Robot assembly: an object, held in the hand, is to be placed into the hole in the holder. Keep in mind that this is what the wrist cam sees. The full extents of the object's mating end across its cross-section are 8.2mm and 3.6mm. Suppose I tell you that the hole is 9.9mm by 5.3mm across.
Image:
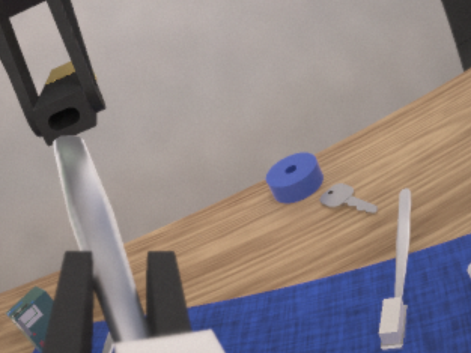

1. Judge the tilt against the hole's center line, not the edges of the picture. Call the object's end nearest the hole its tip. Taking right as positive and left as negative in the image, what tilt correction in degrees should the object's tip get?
8.0°
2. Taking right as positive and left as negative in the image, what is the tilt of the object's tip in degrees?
-8.0°
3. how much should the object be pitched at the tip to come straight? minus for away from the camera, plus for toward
+2.2°
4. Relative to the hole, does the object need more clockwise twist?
No.
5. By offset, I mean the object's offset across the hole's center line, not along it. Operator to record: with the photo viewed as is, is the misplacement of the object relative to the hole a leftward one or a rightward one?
Rightward
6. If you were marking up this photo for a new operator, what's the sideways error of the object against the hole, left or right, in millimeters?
Right, 2 mm
